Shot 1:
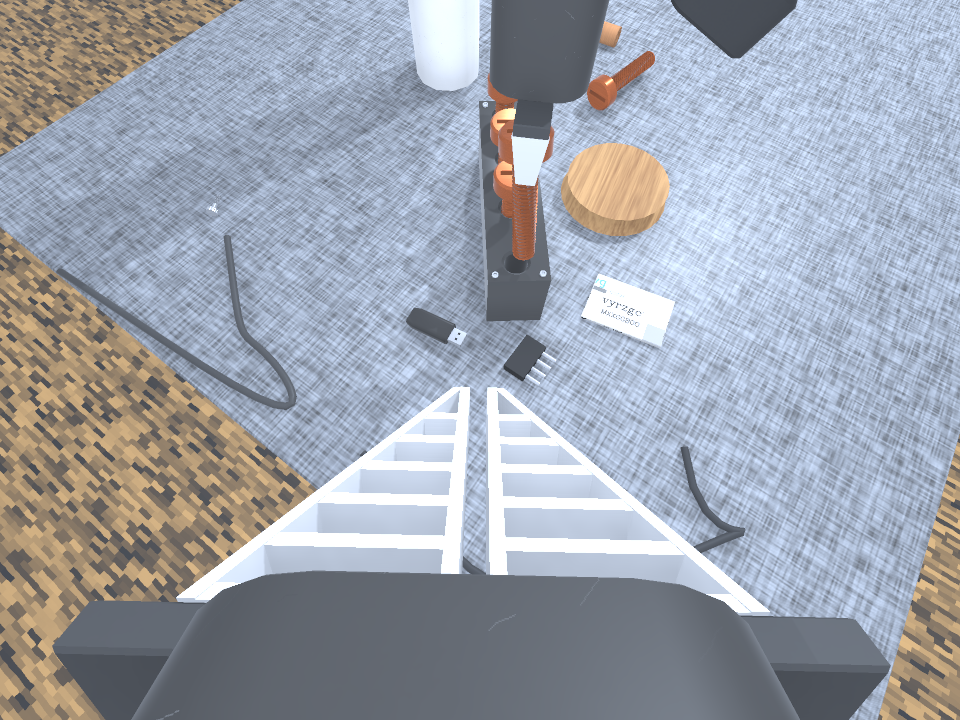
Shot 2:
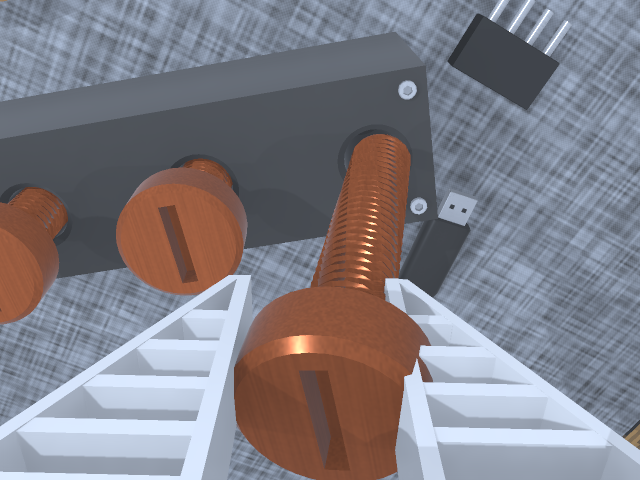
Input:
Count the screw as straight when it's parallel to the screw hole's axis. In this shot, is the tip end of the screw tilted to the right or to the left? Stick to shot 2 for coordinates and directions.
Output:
It's tilted to the right.

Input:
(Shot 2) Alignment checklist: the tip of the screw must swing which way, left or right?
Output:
left

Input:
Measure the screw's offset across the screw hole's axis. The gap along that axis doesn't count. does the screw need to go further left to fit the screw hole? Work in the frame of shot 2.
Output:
yes

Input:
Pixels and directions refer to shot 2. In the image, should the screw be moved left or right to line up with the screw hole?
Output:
Left

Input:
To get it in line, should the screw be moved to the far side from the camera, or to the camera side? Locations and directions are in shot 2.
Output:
To the far side from the camera, 4.1 mm.

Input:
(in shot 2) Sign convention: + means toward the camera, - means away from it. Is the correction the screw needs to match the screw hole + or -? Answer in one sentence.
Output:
The correction is -.

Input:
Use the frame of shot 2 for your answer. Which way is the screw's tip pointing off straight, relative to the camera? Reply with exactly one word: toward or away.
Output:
toward

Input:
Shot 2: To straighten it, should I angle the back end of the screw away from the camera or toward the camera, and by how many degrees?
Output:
Toward the camera, 2 degrees
